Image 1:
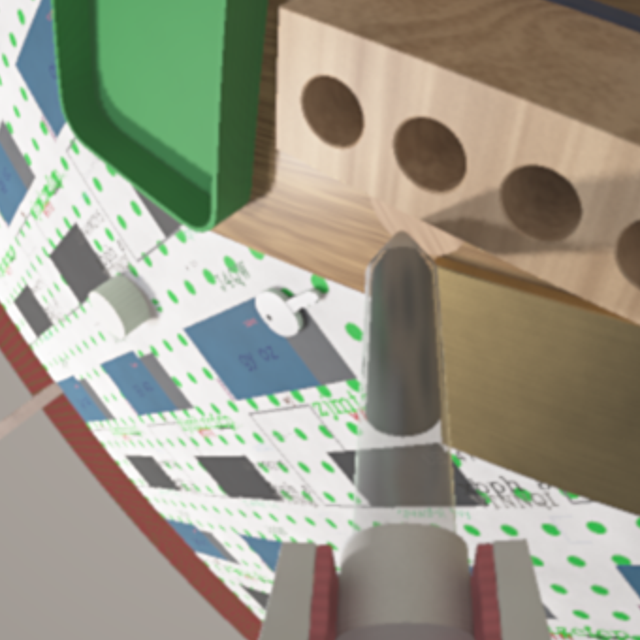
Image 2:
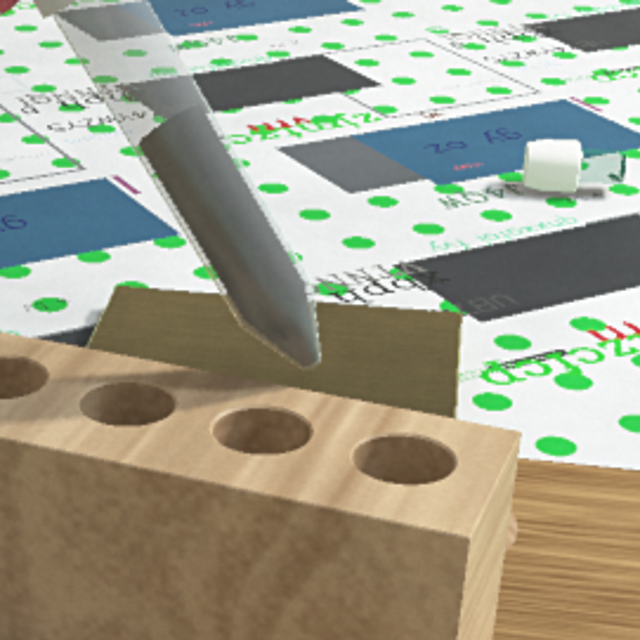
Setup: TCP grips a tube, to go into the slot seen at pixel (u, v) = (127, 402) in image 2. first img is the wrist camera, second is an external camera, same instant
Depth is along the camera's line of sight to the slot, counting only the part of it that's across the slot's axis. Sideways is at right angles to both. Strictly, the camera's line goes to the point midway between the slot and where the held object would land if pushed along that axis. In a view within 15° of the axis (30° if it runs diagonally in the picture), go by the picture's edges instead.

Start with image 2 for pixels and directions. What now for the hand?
Swing the tube's back end 32 degrees right and 7 degrees to the near side, pivoting on its leading end. Shift the tube 34 mm left and 11 mm to the near side. Then slide it straight in.
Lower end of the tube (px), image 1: (401, 237)
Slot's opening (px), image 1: (540, 205)
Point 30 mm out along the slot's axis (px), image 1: (470, 291)
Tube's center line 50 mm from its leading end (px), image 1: (403, 407)
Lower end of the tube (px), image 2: (312, 365)
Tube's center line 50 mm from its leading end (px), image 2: (173, 132)
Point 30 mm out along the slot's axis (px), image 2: (127, 247)
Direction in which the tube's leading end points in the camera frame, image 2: [0.52, 0.78, 0.35]
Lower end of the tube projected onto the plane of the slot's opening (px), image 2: (311, 379)
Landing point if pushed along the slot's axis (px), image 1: (408, 230)
